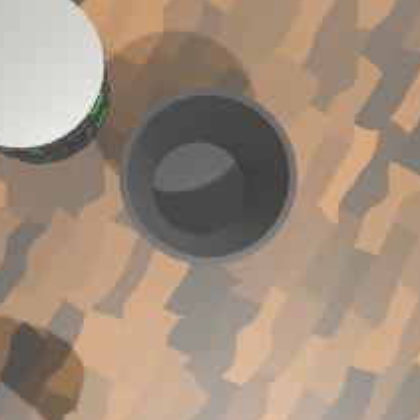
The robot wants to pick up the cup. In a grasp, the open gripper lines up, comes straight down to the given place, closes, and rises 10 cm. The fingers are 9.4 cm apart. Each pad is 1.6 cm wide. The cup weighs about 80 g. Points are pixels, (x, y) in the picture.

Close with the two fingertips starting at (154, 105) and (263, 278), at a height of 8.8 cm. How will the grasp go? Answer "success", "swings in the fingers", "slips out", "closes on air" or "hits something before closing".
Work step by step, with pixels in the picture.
Way in: clear.
The fingers overlap it by 2.5 cm from their tips.
Width at the pads: 7.7 cm
Once gripped, the pads press on it head-on.
Weight: about 80 g
Center of mass: (202, 183), 0.2 cm horizontally from the middle of where it's gripped
The pads can hold that.
Answer: success
